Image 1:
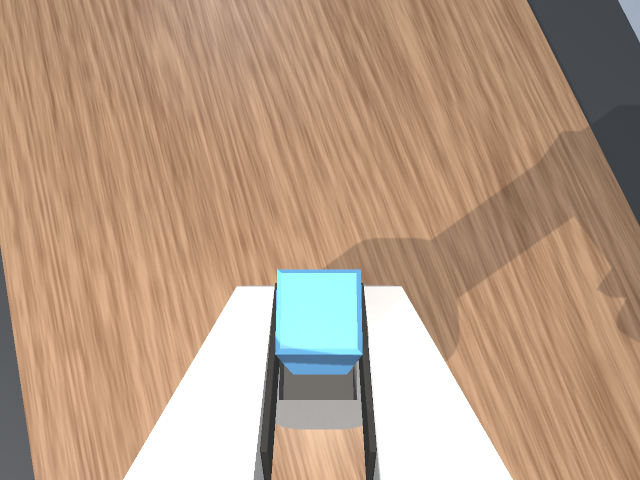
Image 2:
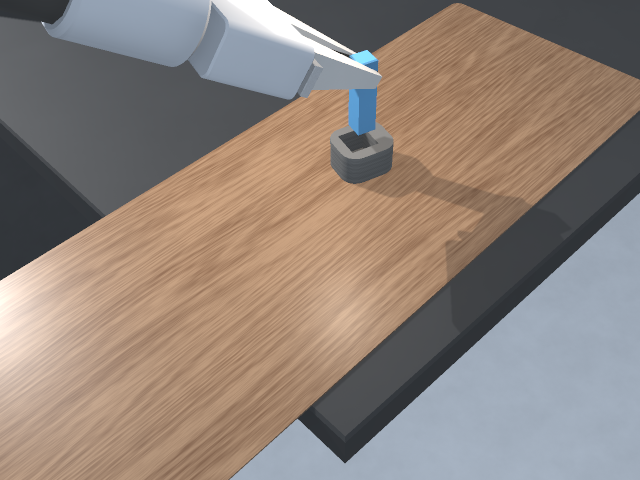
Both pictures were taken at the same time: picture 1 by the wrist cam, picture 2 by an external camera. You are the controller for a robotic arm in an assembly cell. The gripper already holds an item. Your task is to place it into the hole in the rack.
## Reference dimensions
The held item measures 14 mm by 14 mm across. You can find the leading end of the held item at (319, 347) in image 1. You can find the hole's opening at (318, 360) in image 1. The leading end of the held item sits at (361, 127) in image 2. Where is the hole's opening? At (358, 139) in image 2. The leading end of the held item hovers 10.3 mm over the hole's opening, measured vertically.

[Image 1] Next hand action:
It's lined up and straight, so push it straight in.
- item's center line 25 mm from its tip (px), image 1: (319, 335)
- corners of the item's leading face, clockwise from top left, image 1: (296, 323), (343, 323), (343, 371), (296, 371)
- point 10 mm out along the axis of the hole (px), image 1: (317, 357)
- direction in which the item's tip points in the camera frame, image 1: [0.00, 0.29, 0.96]
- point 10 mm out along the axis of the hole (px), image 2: (358, 129)
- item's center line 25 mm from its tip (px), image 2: (362, 99)
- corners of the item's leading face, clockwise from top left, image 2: (350, 125), (364, 120), (373, 129), (358, 135)
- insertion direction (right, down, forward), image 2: [0.02, 0.69, 0.73]
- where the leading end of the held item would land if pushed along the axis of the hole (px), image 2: (361, 139)
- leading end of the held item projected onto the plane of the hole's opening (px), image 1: (320, 350)
